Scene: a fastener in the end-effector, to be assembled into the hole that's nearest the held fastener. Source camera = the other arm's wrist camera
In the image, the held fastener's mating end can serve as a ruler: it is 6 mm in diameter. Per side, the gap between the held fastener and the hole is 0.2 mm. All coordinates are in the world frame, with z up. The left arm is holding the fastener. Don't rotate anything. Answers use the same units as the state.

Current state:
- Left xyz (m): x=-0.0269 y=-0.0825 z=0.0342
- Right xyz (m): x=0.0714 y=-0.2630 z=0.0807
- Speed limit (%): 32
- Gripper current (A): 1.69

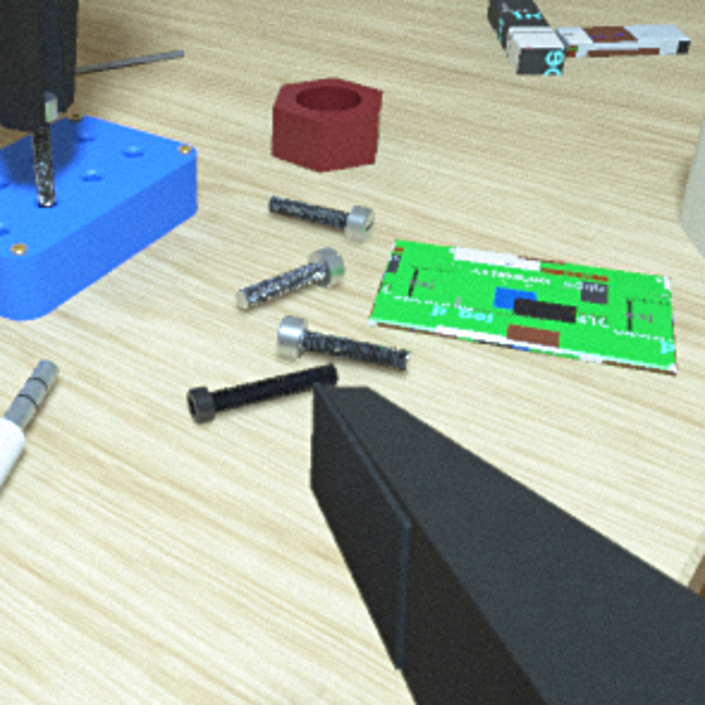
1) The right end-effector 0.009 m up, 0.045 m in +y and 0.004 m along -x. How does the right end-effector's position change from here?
x=-0.0040 y=0.0450 z=0.0090
